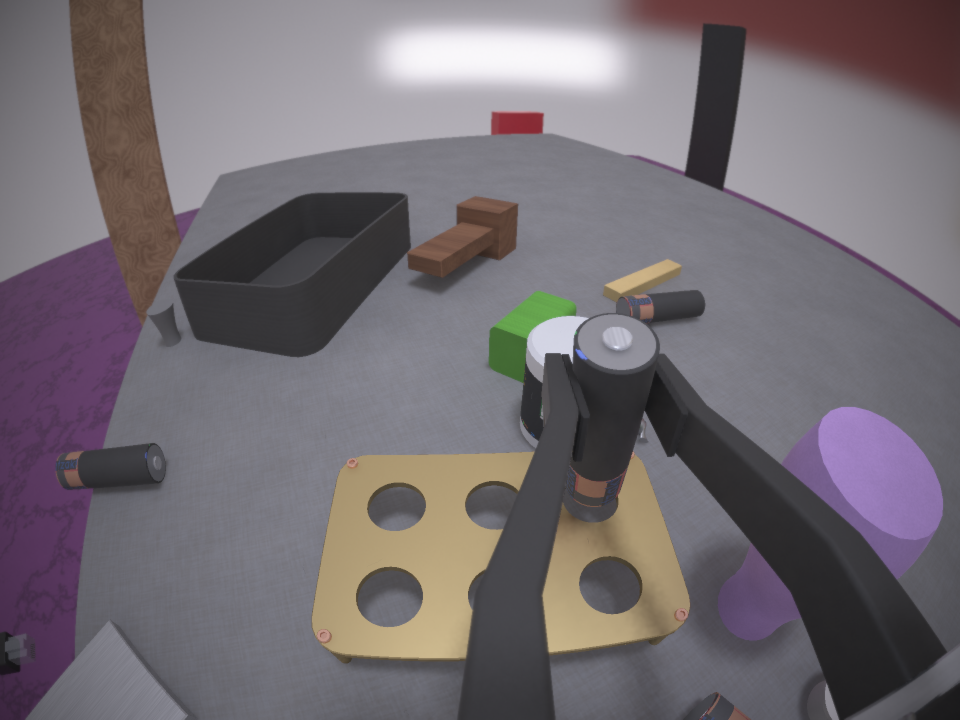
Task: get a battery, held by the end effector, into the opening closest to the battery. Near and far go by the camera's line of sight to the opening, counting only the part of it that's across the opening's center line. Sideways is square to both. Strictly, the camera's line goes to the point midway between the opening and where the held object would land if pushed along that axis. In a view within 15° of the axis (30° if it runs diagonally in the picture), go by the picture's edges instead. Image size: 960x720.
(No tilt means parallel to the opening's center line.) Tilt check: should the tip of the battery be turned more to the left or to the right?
left
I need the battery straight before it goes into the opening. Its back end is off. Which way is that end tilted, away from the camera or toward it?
Toward the camera.
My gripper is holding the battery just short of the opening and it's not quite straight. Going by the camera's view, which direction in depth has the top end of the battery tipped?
Toward the camera
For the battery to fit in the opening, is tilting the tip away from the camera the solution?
No
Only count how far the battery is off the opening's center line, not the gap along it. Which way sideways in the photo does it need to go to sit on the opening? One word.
right
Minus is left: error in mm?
-1 mm
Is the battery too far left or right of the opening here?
left
